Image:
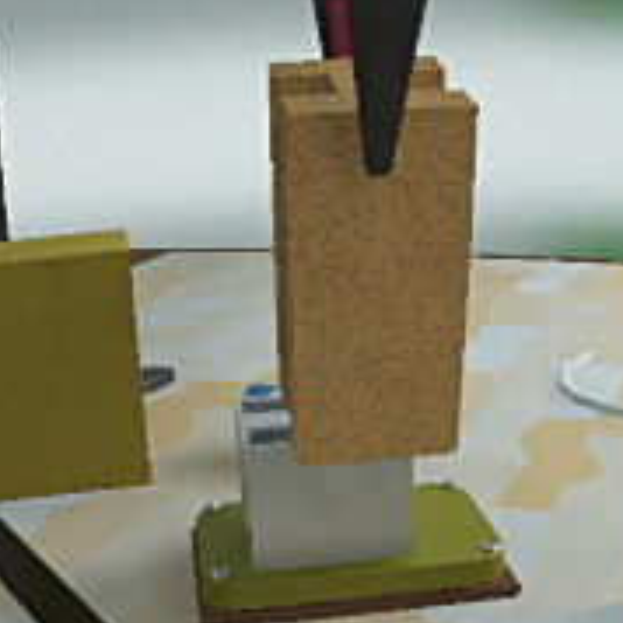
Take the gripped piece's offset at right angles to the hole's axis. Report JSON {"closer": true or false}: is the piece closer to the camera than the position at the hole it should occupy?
{"closer": true}
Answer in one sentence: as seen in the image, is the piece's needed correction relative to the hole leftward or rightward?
Its needed correction is leftward.
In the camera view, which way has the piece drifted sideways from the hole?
To the right
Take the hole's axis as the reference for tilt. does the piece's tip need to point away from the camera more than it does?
no
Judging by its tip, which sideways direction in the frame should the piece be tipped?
Right
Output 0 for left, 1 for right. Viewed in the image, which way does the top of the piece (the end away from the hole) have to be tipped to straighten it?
0
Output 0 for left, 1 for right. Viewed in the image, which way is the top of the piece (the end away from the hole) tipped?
1
